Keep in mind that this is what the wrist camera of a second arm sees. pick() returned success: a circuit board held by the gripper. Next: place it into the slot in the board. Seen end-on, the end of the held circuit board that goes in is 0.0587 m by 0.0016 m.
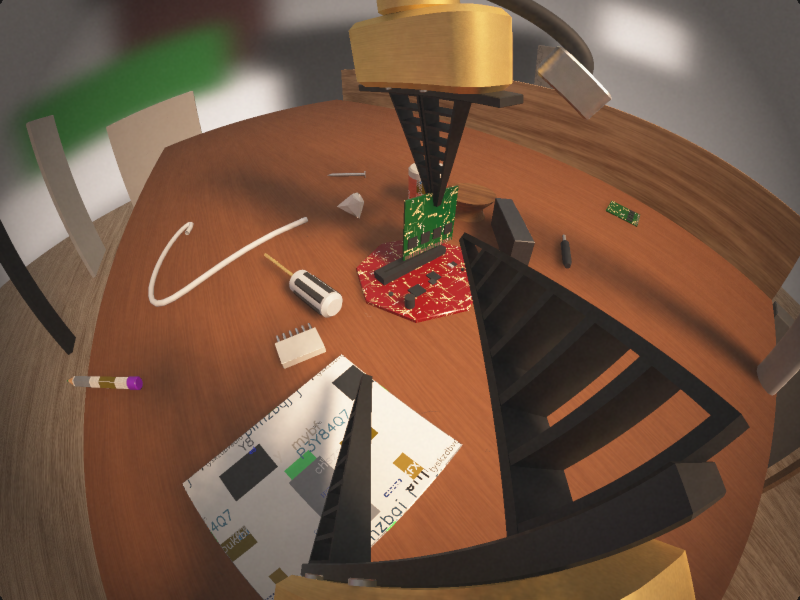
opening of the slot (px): (411, 258)
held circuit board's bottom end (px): (428, 249)
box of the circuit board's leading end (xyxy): [403, 239, 451, 260]
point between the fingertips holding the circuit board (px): (434, 204)
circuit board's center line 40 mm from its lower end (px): (432, 208)
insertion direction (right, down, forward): [0.01, 0.72, 0.69]
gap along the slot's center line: 2.2 mm
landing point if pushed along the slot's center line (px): (428, 251)

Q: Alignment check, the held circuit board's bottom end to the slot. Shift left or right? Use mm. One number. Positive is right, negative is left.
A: -14.1

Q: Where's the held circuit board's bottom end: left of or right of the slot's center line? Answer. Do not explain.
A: right

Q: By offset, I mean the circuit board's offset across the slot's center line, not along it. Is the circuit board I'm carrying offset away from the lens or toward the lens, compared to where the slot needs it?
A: It's offset away from the lens.

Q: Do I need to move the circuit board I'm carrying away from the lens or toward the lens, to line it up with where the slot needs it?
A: I need to move it toward the lens.

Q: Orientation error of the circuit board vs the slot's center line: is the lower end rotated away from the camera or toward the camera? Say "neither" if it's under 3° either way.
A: neither
